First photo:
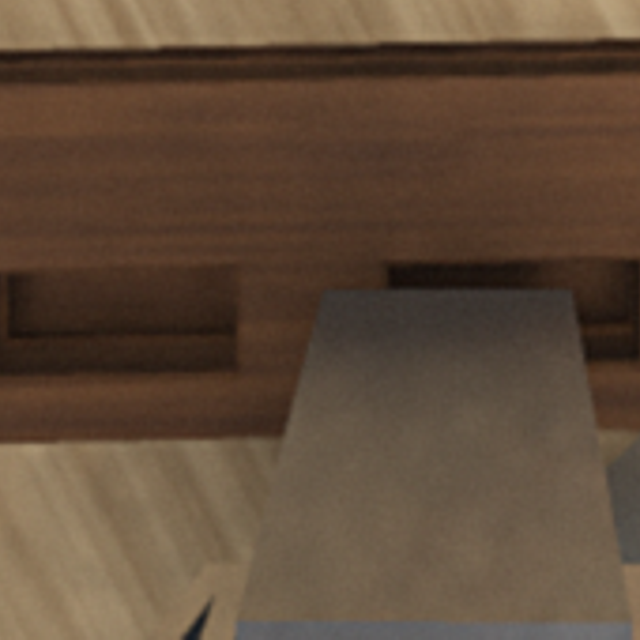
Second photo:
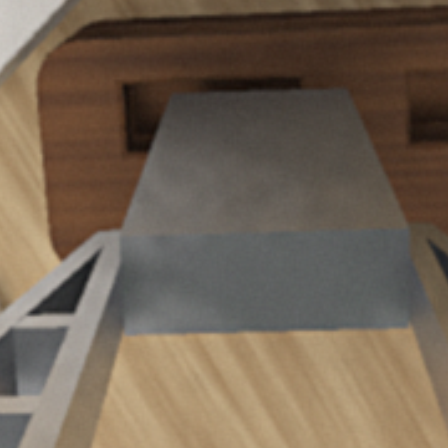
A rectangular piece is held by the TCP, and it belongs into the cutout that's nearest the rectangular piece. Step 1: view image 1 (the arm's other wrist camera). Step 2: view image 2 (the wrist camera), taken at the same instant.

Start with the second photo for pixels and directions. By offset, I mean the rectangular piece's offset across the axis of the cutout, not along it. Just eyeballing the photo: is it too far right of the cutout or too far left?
It's too far right.

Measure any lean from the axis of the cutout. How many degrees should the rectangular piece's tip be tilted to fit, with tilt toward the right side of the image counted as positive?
2°
